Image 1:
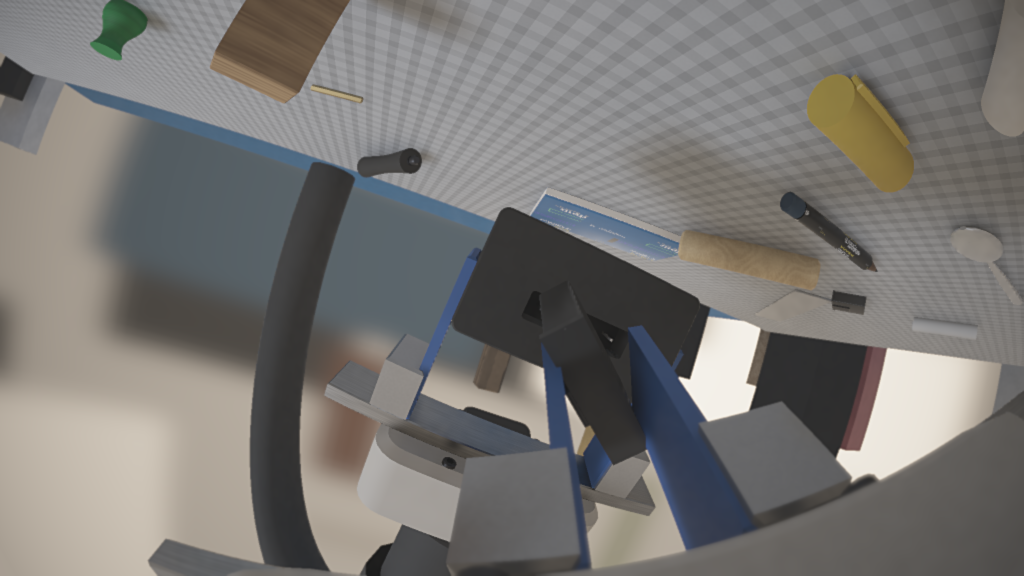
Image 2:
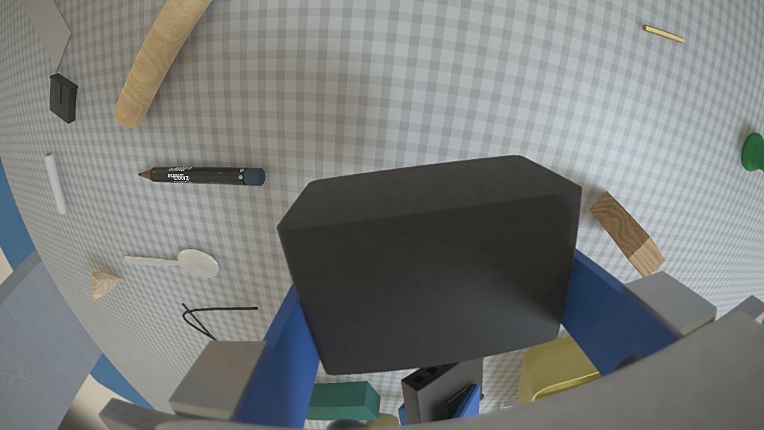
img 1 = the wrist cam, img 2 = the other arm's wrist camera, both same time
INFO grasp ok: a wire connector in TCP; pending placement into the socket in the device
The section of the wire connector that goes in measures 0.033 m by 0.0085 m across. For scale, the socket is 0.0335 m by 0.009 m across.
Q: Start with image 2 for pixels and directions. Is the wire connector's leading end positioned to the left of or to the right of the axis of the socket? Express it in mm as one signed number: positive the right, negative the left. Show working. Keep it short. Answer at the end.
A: Leading end at [444, 361], socket at [438, 327]
Gap along the axis ≈ 15.7 mm
Pushed straight in, it lands at [444, 329]
Its miss has a component of 5.4 px to the right
Scale that way ≈ 3.18 px/mm
Offset = 5.4 / 3.18 = 1.7 mm
Final answer: 1.7
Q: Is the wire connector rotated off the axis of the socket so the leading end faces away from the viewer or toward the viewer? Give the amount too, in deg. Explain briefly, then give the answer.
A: Leading end at [444, 361]
20 mm back along its center line: [446, 400]
If it were straight, that would be at [445, 393]
The difference has a component of 6.9 px toward the viewer
At about 2.06 px/mm, that's 6.9 / 2.06 = 3.3 mm
Its rear end leans asin(3.3 / 20) = 9° that way, so its leading end points away from the viewer
Final answer: away, 9 degrees
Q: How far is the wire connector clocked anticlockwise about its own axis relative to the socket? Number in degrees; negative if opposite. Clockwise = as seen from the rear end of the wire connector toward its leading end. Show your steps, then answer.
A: Across its leading end, its midline runs from [407, 385] to [475, 339]
Matched to the socket, that would run from [397, 368] to [491, 353]
So it's rolled about 36° clockwise
Final answer: -36
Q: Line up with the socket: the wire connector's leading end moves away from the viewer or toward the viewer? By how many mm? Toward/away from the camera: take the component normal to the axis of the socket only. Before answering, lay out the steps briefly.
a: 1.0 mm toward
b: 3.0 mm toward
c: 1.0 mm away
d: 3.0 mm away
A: Image 2: leading end at [444, 361], socket at [438, 327]
Image 1: leading end at [582, 340], socket at [578, 326]
Let g be the gap along the axis, d the offset away from image 2's camera, and s the offset to the right in image 2
s ≈ 1.7 mm
In image 2 it looks 12.1 mm out along the axis: 0.73 g - 0.68 d + 0.01 s = 12.1
In image 1 it looks -1.7 mm across the axis (right is positive): 0.86 d - 0.51 s = -1.7
Solving: g = 15.6 mm, d = -1.0 mm
Final answer: c
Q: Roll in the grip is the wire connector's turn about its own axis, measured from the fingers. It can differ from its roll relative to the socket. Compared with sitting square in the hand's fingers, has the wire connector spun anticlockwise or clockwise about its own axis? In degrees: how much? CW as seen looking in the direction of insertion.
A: anticlockwise, 20 degrees
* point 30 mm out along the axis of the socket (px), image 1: [603, 353]
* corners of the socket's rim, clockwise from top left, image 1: [533, 289], [632, 333], [619, 360], [520, 317]
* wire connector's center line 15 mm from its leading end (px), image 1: [590, 366]
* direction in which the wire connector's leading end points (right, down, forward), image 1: [0.03, -0.25, 0.97]
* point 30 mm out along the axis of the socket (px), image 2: [440, 383]
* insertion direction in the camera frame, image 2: [-0.14, -0.93, -0.35]
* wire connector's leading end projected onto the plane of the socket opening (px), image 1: [571, 327]
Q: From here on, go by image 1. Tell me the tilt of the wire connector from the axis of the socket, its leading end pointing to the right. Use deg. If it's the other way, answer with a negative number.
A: 4
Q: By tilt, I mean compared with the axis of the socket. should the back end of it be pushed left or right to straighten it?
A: right
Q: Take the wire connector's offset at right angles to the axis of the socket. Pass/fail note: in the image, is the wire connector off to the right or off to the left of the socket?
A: Off to the left
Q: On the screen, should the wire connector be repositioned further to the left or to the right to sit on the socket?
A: It should be repositioned further to the right.
